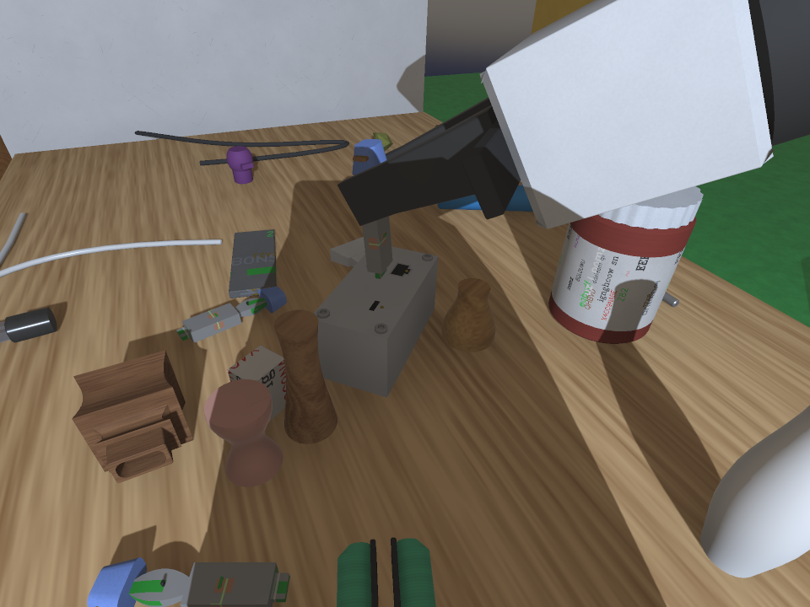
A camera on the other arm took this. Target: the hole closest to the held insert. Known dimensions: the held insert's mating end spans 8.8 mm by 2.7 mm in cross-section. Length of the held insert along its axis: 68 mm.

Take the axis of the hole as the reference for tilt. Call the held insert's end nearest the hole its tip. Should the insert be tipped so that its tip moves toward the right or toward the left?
Its tip should move toward the left.
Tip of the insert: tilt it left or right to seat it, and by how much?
Left by 4°
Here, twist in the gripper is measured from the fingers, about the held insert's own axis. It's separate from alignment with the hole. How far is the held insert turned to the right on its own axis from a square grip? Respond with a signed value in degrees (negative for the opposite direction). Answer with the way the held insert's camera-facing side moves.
0
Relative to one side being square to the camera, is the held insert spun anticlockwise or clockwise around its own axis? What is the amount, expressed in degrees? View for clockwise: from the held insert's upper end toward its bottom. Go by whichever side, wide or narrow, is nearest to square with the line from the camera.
clockwise, 27°
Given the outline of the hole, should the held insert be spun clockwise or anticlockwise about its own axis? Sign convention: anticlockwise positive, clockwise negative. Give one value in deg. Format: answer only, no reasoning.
1
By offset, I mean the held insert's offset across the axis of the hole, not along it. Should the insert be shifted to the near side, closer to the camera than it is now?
Yes
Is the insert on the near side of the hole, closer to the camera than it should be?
No
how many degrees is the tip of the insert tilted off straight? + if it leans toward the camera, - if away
+2°
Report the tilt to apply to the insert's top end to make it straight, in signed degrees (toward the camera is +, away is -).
+2°
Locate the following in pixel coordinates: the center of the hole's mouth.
(374, 305)
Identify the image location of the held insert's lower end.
(381, 274)
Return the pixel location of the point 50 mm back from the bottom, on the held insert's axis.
(372, 182)
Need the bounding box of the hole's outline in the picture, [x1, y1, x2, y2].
[368, 300, 380, 311]
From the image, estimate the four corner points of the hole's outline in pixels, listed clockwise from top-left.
(375, 300), (380, 301), (373, 311), (368, 309)
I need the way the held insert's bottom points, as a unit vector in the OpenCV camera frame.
[0.06, 0.82, 0.57]
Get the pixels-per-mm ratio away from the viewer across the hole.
1.1
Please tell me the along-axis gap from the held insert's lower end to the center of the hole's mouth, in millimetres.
17 mm
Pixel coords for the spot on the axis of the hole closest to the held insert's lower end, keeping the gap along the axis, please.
(374, 280)
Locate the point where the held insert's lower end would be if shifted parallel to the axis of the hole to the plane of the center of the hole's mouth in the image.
(381, 299)
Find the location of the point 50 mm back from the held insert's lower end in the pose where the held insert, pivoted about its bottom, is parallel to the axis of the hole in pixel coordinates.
(380, 184)
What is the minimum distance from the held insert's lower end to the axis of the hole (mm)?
6 mm
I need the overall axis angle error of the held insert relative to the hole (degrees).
5°
